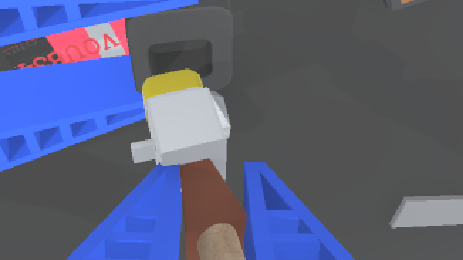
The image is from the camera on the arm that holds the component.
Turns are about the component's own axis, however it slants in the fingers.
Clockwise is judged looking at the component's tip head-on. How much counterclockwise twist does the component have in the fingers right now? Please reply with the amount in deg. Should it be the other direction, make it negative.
0
